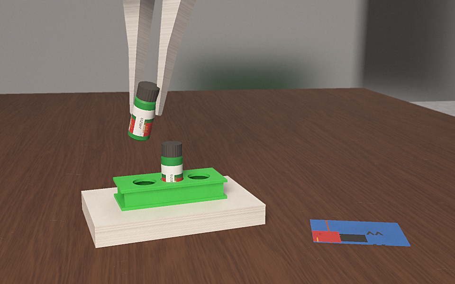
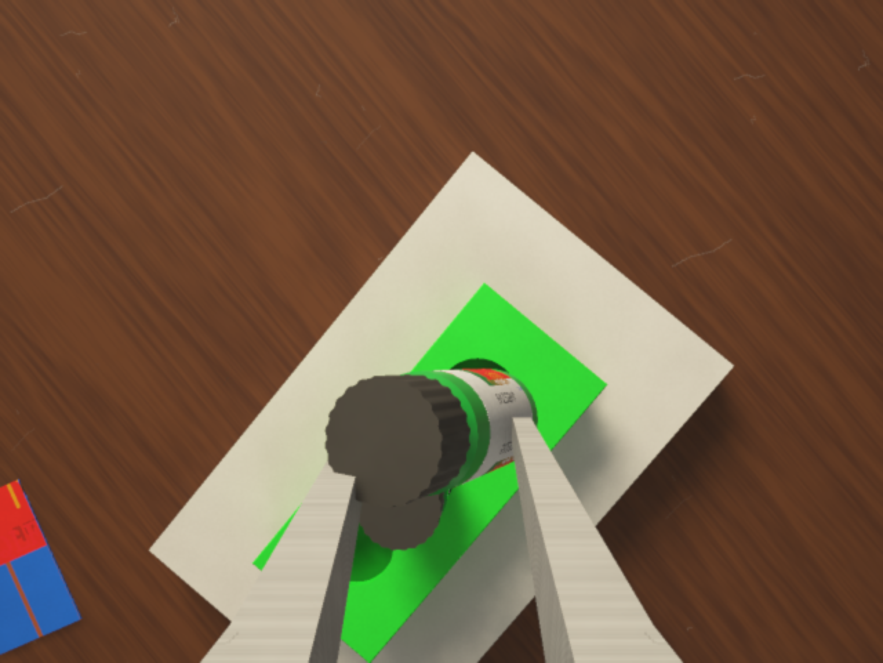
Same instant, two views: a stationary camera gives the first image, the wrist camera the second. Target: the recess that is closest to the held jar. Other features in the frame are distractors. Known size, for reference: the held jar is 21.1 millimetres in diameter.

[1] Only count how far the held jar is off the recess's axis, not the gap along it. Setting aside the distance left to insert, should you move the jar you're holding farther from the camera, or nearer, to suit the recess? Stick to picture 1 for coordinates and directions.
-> Nearer

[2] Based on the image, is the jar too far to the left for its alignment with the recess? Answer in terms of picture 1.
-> Yes

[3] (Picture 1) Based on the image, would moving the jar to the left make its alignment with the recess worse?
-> Yes

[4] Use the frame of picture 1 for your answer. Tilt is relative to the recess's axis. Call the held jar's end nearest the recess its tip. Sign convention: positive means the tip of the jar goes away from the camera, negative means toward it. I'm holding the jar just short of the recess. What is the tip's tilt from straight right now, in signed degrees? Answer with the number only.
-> 15

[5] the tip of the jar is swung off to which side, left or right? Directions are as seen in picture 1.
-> left
